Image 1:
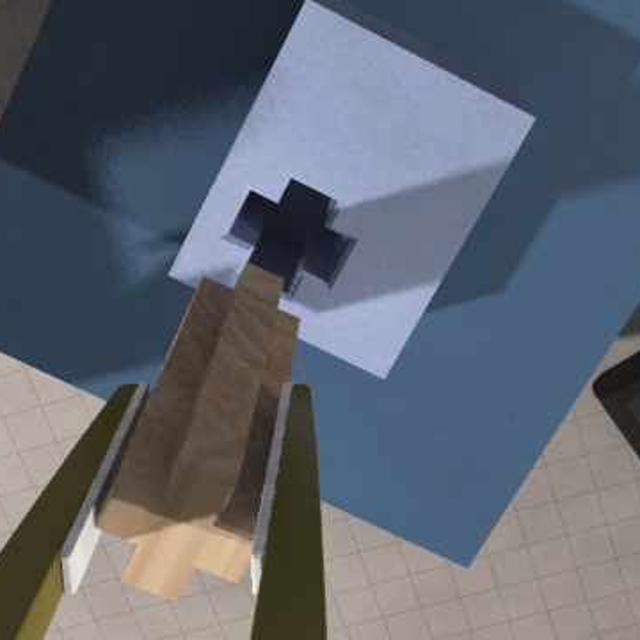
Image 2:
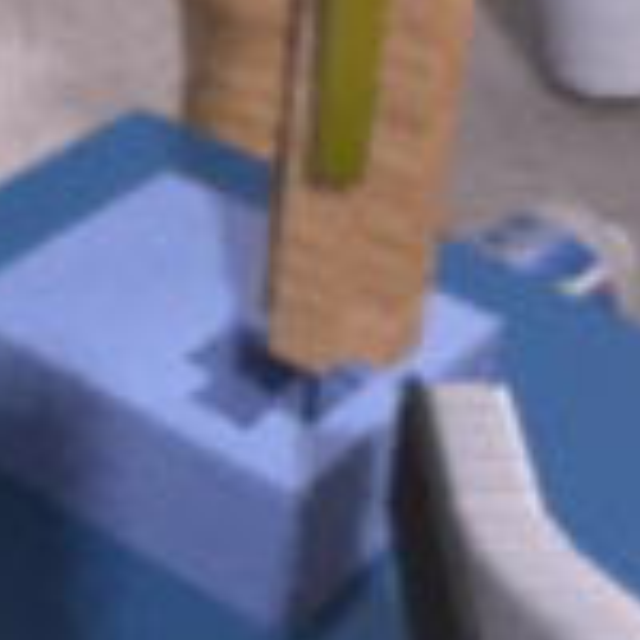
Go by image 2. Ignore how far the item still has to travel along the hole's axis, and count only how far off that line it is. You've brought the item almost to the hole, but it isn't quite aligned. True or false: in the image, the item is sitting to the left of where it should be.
False
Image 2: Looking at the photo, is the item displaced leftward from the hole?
No
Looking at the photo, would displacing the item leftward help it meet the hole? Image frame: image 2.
Yes
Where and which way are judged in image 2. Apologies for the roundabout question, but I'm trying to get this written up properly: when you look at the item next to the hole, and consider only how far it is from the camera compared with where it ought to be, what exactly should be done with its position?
Move it farther from the camera
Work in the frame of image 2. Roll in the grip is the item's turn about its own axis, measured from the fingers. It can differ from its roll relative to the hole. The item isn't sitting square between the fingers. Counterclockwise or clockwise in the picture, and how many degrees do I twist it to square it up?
Counterclockwise, 26°
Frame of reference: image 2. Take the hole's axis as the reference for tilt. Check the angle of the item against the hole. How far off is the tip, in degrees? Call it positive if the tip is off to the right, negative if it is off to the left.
-2°
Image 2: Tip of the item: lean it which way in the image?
Right
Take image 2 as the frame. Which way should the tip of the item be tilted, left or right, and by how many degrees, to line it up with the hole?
Right, 2 degrees
